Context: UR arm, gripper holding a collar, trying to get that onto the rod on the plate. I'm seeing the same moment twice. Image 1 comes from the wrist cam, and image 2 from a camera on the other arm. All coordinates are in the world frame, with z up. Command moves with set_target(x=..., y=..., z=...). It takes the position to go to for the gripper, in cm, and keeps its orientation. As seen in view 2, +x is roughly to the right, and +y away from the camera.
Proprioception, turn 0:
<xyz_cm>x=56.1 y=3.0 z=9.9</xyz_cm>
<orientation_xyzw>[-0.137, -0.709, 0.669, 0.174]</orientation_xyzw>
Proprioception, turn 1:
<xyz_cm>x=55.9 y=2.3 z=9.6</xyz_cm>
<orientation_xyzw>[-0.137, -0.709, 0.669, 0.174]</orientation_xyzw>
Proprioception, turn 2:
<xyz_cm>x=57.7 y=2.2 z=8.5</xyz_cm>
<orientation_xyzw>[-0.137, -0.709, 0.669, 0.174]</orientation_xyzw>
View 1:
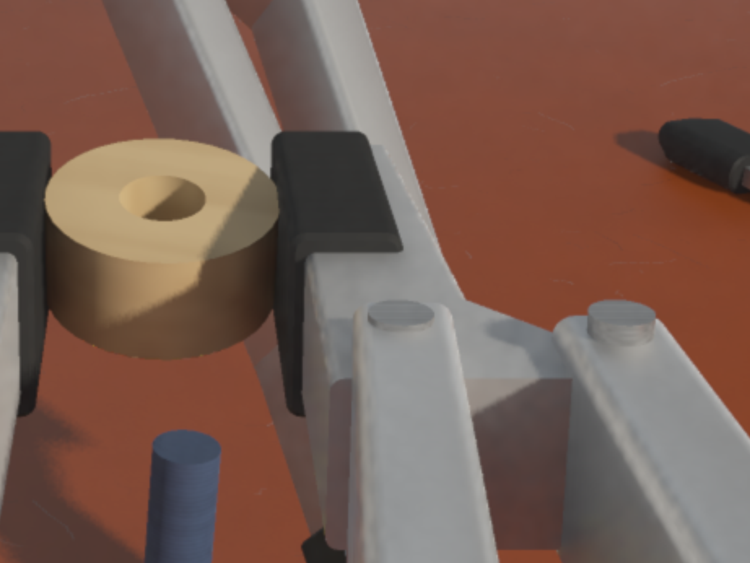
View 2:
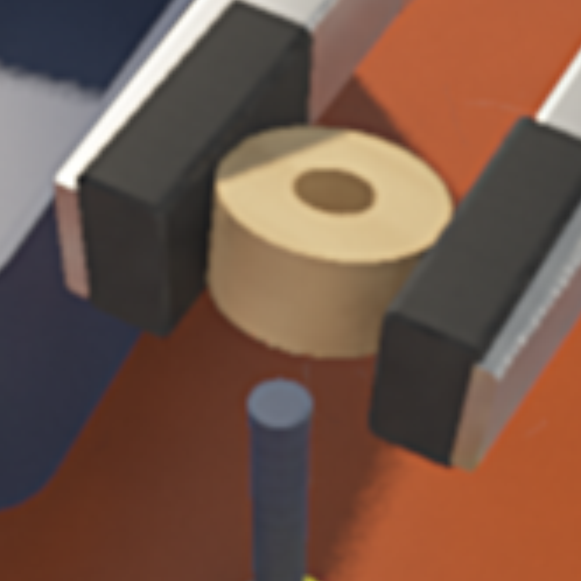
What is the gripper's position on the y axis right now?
2.2 cm
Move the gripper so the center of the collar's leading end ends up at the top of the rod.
set_target(x=57.3, y=2.3, z=6.9)
